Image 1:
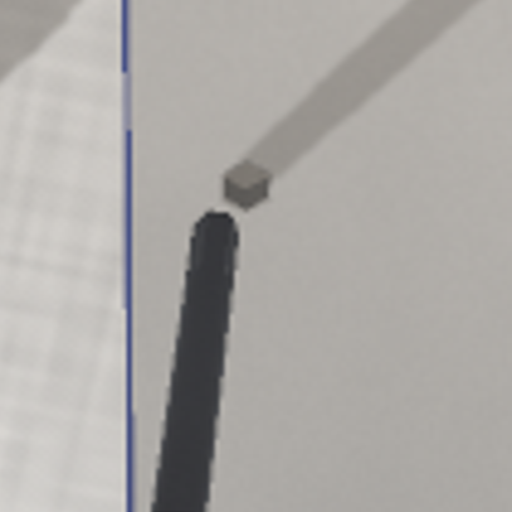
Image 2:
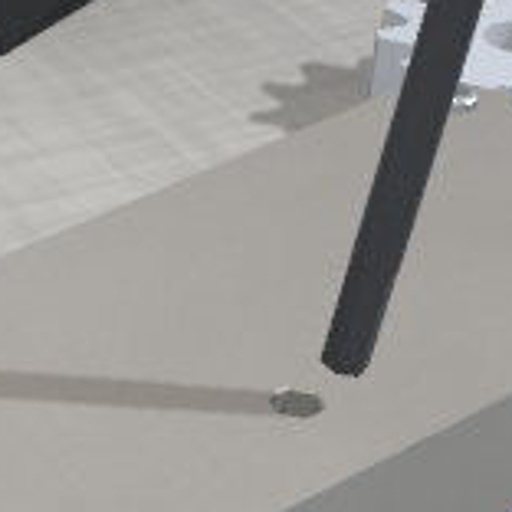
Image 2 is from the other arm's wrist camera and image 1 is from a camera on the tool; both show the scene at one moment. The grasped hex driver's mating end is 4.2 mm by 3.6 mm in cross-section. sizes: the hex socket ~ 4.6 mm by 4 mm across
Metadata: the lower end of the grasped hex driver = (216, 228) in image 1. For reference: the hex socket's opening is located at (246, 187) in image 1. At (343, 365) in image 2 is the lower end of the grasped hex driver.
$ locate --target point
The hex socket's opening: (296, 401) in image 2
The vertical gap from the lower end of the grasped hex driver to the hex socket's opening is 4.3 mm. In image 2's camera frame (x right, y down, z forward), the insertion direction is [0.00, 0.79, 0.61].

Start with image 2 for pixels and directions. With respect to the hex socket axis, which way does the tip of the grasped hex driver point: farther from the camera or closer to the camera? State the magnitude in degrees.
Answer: closer, 2°

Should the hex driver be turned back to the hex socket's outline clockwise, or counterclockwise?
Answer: clockwise

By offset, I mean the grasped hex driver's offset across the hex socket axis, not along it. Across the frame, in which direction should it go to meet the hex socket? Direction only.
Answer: left

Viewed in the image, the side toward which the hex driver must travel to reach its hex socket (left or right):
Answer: Left

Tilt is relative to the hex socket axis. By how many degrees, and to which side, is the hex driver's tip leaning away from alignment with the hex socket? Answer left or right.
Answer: 7 degrees, left

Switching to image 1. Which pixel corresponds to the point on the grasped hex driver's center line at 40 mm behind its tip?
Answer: (181, 498)

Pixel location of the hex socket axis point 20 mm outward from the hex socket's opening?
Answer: (250, 284)

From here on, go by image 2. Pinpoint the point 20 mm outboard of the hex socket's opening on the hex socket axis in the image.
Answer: (326, 197)

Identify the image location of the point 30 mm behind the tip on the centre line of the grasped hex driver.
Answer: (442, 44)

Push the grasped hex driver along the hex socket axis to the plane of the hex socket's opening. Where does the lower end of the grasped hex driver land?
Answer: (336, 407)

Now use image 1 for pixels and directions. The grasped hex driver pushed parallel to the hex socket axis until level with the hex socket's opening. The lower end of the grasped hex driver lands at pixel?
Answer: (216, 208)
